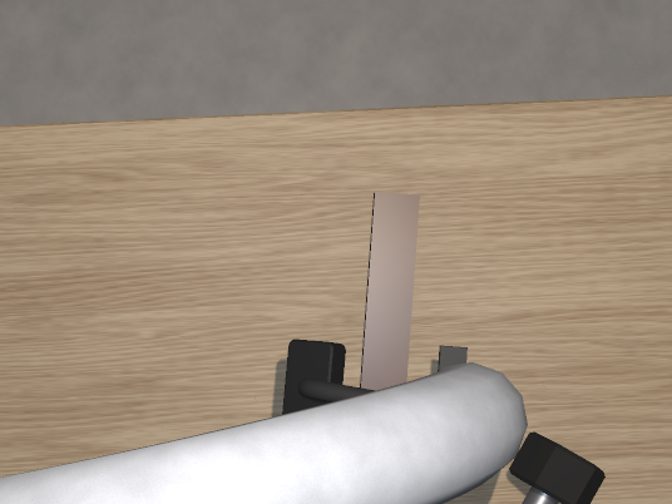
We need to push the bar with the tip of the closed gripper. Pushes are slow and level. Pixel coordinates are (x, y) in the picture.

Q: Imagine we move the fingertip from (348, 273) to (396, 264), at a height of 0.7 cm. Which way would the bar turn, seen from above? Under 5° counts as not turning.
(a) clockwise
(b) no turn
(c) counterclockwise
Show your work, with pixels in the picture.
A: In the picture, it goes mostly right.
The center of mass is at (388, 304).
The push's line passes above the center of mass.
Pushing right, above the center of mass, turns it clockwise.
Answer: a
